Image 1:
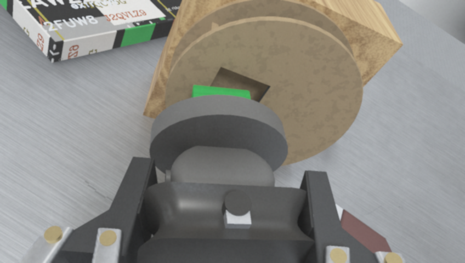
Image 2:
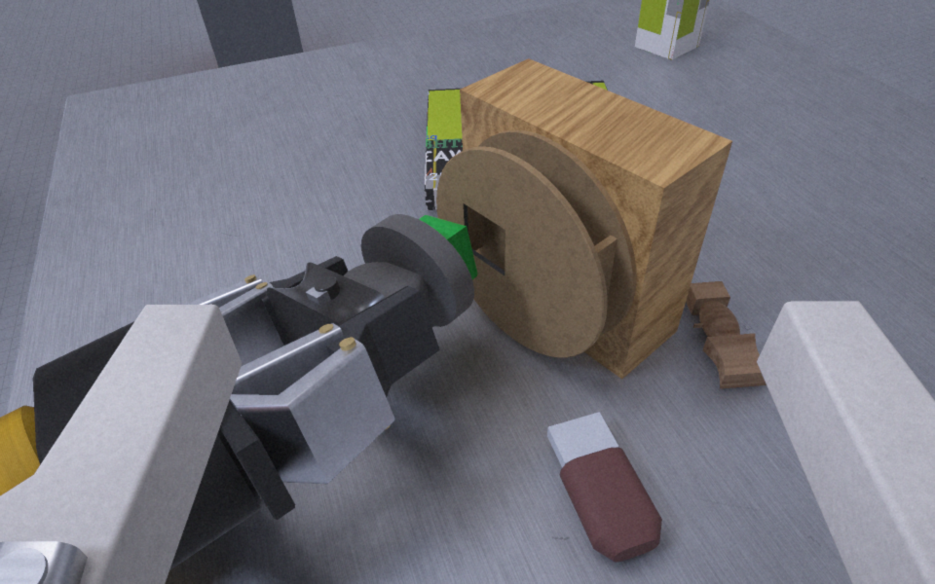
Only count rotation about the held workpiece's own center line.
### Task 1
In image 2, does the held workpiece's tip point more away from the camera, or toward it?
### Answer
away

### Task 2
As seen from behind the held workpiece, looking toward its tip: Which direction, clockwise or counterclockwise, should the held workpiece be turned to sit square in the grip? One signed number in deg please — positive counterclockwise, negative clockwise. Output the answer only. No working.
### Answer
9

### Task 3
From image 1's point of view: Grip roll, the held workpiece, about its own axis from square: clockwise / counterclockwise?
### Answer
clockwise

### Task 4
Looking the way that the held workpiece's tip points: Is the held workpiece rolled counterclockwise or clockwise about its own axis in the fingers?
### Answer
clockwise

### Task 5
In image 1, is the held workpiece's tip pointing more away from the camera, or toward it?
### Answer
away

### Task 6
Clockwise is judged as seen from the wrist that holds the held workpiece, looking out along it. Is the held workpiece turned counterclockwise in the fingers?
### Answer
no
